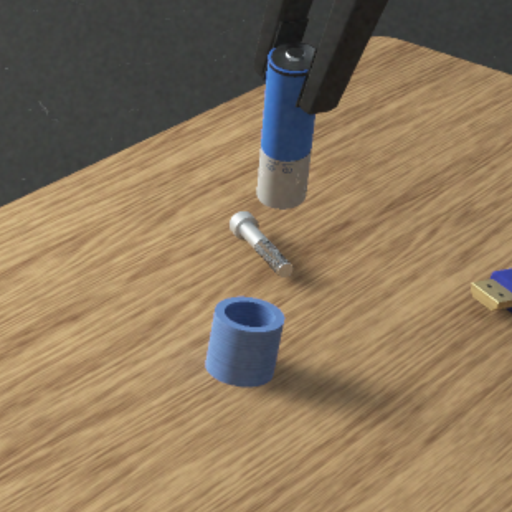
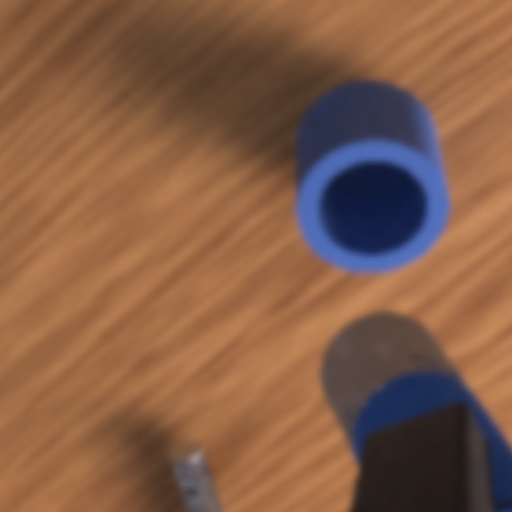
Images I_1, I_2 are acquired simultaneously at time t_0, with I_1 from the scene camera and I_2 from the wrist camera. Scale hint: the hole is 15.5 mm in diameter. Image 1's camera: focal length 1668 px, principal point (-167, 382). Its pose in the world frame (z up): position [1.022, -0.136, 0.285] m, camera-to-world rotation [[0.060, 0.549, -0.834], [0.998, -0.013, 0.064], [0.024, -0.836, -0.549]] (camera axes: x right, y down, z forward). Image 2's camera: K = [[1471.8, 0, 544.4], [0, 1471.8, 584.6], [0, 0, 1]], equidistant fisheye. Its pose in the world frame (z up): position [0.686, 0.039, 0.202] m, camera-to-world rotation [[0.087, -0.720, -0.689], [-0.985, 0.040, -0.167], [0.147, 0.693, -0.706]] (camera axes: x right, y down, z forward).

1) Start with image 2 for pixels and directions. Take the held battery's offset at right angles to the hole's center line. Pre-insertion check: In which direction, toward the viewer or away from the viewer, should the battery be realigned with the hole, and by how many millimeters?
Away from the viewer, 3.5 mm

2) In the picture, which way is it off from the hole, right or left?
left

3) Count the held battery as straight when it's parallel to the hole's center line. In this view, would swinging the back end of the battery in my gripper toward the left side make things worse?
No

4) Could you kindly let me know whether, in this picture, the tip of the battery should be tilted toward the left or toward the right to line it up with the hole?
The tip should be tilted toward the right.

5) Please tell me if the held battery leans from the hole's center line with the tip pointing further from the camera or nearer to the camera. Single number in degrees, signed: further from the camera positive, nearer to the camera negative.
12

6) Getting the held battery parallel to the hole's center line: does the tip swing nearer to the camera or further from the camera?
Nearer

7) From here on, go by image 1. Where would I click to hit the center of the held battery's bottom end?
(281, 194)

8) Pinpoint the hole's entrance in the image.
(249, 314)

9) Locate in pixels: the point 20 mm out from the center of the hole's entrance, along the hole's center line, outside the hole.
(260, 258)

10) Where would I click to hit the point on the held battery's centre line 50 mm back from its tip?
(295, 56)

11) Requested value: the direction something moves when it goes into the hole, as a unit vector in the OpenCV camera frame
[-0.02, 0.84, 0.55]

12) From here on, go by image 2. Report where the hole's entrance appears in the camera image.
(373, 208)

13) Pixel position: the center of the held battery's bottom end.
(380, 368)

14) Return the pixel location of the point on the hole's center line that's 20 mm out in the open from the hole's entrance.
(381, 284)

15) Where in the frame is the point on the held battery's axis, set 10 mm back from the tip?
(400, 402)

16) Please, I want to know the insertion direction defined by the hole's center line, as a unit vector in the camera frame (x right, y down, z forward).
[-0.15, -0.69, 0.71]

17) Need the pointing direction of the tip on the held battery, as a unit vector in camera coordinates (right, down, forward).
[-0.32, -0.50, 0.81]

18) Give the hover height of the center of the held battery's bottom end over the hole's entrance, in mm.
43.3 mm

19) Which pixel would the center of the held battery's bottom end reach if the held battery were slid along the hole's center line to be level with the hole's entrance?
(362, 188)

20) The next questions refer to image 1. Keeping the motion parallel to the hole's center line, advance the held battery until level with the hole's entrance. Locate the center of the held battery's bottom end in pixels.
(257, 319)

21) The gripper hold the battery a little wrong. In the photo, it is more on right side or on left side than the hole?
Right side

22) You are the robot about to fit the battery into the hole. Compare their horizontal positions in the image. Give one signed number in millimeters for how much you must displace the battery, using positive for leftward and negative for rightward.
+2.7 mm

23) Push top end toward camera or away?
away

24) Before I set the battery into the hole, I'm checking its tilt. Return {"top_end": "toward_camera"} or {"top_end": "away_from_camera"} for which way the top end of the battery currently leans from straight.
{"top_end": "toward_camera"}
